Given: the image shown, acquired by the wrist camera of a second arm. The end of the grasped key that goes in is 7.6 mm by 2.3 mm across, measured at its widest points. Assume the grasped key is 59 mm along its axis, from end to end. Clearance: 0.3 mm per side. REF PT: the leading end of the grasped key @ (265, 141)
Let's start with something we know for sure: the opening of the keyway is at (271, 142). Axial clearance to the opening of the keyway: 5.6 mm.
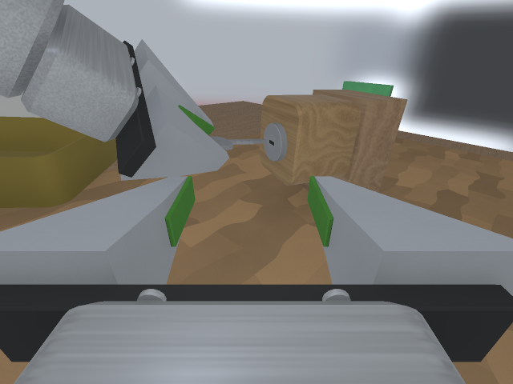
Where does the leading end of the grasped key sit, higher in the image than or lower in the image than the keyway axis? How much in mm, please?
higher, 1.7 mm
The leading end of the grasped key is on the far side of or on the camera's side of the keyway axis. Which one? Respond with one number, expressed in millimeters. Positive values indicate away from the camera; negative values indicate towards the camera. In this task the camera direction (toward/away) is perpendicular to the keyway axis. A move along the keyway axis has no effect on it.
-0.1
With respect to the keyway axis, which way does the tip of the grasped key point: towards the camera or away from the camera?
away
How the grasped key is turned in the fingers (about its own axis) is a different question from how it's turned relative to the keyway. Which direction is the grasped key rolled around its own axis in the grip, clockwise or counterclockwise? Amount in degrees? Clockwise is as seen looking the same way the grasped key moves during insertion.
Unclear from this view: probably between 2° clockwise and 46° counterclockwise. I'd look again from closer, or from another side.
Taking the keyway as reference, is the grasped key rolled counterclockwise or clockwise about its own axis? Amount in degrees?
Unclear from this view: somewhere between 5° clockwise and 42° counterclockwise. I'd look again from closer, or from another side.
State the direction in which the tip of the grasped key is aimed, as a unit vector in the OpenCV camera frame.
[0.85, -0.14, 0.50]
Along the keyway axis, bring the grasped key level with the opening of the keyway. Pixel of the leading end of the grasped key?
(271, 140)
